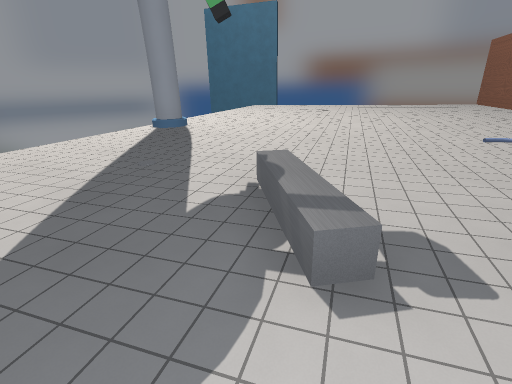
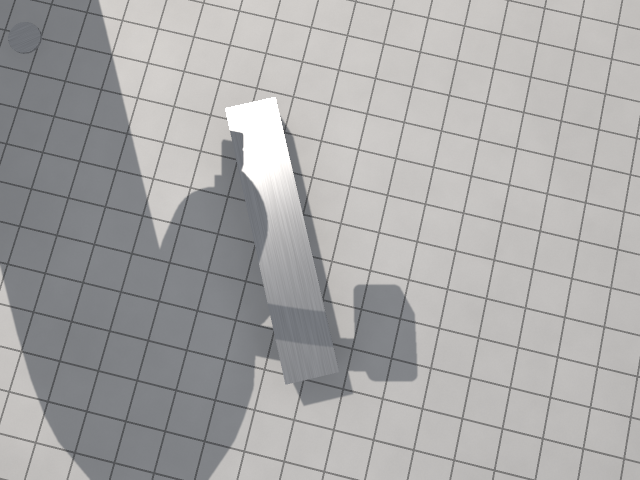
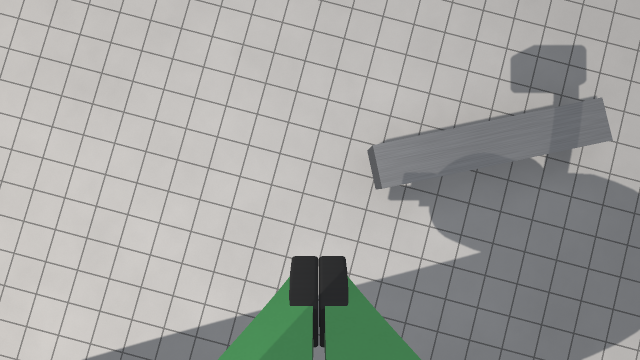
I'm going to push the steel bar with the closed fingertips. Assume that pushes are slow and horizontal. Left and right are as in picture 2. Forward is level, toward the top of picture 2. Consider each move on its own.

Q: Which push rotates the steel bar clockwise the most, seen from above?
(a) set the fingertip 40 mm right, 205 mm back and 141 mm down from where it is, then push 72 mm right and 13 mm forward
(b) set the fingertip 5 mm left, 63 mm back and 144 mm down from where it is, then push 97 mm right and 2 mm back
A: (b)
